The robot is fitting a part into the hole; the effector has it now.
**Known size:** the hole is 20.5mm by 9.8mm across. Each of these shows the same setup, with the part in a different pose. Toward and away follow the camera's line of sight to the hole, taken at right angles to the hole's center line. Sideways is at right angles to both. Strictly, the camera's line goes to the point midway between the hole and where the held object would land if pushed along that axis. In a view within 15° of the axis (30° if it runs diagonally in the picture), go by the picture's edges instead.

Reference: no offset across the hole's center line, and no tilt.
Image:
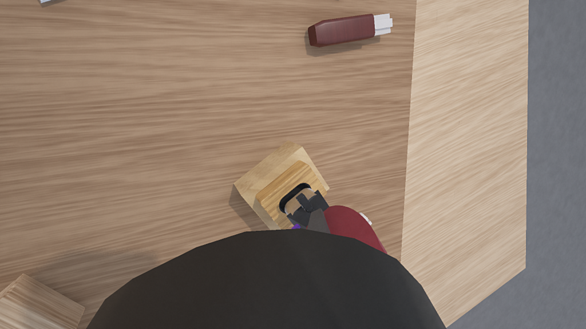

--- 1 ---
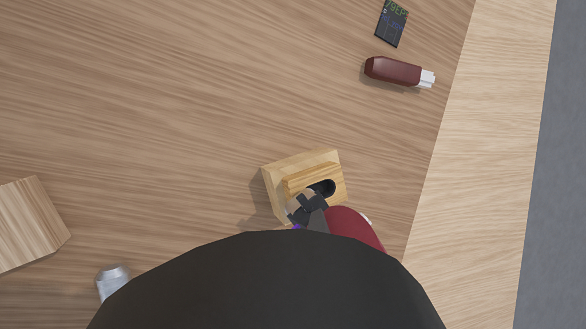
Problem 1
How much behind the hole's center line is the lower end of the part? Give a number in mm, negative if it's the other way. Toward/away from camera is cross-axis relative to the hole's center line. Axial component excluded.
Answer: -10
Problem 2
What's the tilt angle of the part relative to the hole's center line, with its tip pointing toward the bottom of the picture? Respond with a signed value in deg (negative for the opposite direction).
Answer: -4.0
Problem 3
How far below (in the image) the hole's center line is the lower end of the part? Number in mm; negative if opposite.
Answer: 11
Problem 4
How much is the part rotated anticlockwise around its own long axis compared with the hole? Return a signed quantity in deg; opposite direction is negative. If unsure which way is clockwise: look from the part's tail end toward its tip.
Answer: 21.1
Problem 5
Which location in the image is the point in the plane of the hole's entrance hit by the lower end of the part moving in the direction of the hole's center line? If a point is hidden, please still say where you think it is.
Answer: [296, 199]

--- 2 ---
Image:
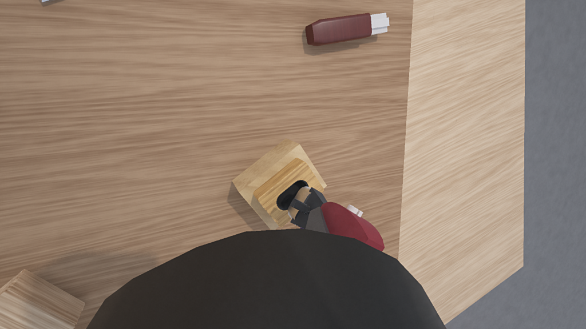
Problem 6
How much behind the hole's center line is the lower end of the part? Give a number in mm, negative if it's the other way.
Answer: 2
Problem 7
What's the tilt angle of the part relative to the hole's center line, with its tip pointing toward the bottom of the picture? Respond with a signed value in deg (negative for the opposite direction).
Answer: 0.4
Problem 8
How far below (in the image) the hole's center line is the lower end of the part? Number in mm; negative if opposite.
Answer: 0
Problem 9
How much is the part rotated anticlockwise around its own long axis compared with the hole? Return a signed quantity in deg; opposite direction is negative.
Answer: 21.4
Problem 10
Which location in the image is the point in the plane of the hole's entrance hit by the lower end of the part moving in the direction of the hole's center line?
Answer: [294, 197]

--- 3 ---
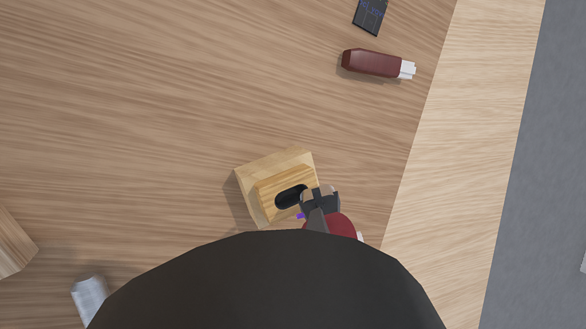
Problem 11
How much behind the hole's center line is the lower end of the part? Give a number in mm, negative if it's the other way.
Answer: 6
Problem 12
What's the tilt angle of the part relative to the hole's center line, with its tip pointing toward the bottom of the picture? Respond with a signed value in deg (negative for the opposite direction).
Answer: -20.0
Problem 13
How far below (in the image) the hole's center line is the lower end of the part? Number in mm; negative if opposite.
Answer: -11
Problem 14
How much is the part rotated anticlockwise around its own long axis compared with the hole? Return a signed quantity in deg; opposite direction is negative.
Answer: 1.6
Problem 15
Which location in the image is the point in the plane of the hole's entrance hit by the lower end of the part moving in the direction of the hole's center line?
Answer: [309, 187]

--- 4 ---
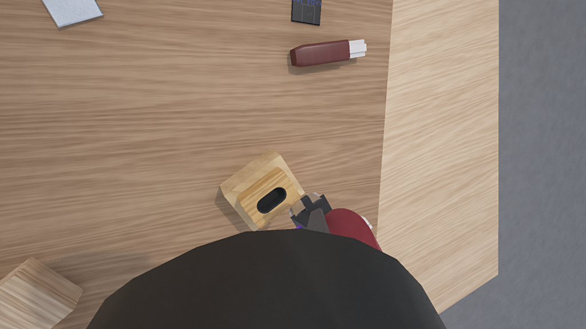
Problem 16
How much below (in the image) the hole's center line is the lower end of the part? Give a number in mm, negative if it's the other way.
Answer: -7
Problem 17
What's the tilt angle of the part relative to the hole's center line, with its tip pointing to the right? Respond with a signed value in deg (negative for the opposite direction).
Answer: 3.9
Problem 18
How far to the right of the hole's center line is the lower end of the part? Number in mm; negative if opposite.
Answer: 10
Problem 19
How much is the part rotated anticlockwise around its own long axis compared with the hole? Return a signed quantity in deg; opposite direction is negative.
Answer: -2.2
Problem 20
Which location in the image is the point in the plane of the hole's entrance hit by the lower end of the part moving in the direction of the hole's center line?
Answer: [286, 188]

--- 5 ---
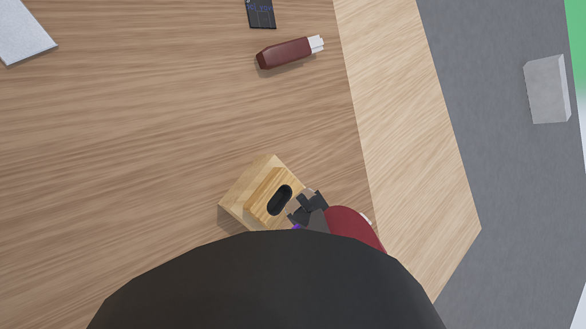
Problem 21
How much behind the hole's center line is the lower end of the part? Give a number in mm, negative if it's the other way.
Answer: -2
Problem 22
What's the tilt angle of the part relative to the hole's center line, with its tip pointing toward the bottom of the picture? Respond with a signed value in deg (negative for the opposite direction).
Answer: -14.2
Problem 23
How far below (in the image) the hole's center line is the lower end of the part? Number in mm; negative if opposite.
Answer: -2
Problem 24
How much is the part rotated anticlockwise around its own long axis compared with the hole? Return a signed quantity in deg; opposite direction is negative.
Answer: -7.1
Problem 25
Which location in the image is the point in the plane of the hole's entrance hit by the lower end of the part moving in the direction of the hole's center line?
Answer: [278, 196]
